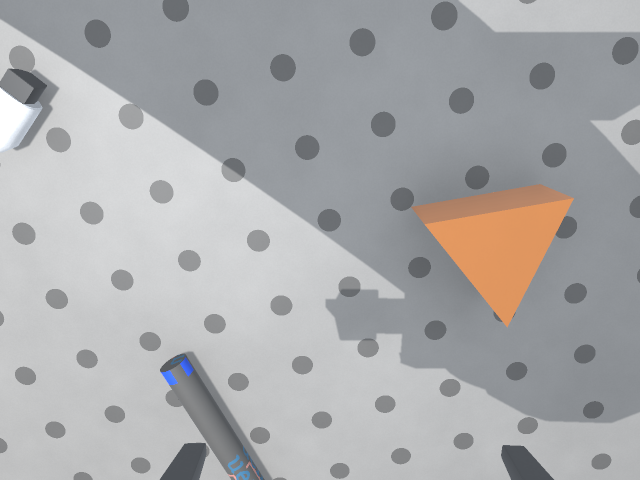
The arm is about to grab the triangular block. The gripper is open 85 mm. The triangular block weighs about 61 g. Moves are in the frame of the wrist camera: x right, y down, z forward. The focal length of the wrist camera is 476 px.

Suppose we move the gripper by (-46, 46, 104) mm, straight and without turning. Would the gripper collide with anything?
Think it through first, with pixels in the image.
Path of the gripper's tip: (353, 449) to (248, 449)
Height above the table: 129 mm to 43 mm
Nothing is in the way.
Answer: No.

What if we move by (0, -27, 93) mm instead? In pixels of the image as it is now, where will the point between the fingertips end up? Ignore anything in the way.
(339, 308)

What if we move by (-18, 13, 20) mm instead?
(294, 460)

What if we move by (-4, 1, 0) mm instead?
(340, 451)

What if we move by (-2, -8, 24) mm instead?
(344, 394)

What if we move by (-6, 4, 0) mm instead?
(332, 463)

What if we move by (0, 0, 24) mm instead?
(348, 418)
